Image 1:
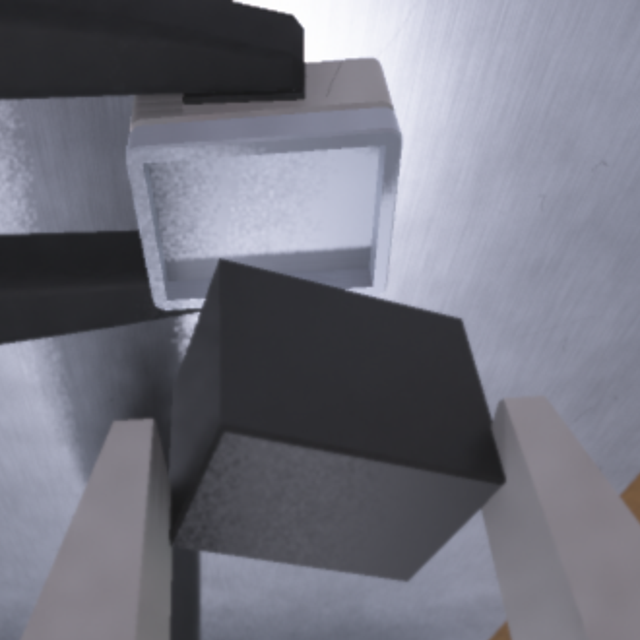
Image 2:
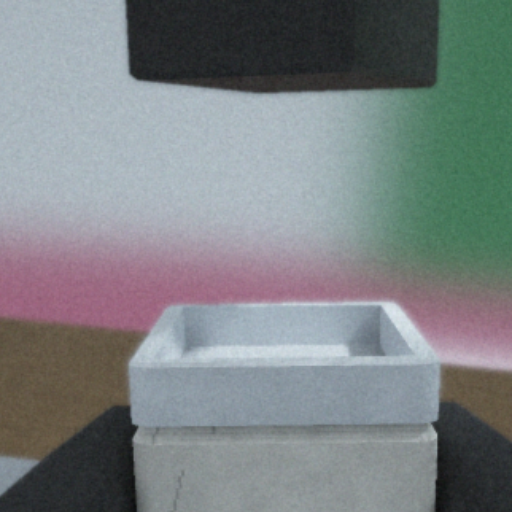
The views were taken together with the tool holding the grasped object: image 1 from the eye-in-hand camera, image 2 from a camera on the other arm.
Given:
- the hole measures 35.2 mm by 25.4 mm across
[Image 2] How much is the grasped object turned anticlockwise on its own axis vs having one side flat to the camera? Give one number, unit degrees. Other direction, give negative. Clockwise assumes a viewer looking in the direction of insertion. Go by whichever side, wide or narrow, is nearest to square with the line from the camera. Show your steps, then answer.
Across its leading end, its midline runs from [205, 88] to [395, 81]
Square to the camera, that would run from [196, 86] to [398, 83]
So it's rolled about 20° clockwise
Answer: -20
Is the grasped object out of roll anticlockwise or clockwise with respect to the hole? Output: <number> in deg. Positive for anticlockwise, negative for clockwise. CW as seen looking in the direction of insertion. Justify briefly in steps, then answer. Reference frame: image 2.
Across its leading end, its midline runs from [205, 88] to [395, 81]
Matched to the hole, that would run from [195, 86] to [398, 83]
So it's rolled about 21° clockwise
Answer: -21
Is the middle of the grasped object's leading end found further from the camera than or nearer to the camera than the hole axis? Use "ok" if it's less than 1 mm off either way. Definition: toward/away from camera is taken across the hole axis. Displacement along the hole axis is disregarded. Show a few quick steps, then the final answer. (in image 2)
Image 2: leading end at [297, 84], hole at [282, 327]
Image 1: leading end at [310, 351], hole at [266, 230]
Let g be the gap along the axis, d the offset away from image 2's camera, and s the offset to the right in image 2
s ≈ 1.8 mm
In image 2 it looks 26.5 mm out along the axis: 0.99 g + 0.16 d = 26.5
In image 1 it looks 4.9 mm across the axis (right is positive): 1.0 d - 0.04 s = 4.9
Solving: g = 26.0 mm, d = 5.0 mm
Answer: Further
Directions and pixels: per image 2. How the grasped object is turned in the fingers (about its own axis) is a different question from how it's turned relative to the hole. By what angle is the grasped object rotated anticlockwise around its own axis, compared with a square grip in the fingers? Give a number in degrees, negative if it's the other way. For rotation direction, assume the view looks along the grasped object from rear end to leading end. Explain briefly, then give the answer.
Across its leading end, its midline runs from [205, 88] to [395, 81]
Square in the fingers, that would run from [195, 86] to [398, 83]
So it's rolled about 21° clockwise
Answer: -21
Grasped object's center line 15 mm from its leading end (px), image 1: [319, 434]
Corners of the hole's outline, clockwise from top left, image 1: [142, 163], [386, 145], [373, 287], [167, 300]
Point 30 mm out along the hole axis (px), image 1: [276, 364]
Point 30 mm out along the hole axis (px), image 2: [280, 41]
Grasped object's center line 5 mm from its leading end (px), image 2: [296, 35]
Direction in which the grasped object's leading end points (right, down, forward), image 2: [0.01, 0.95, 0.30]
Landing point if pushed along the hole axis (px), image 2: [298, 320]
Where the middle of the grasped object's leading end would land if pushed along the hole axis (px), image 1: [298, 237]
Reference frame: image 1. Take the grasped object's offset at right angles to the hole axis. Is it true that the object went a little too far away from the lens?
Yes
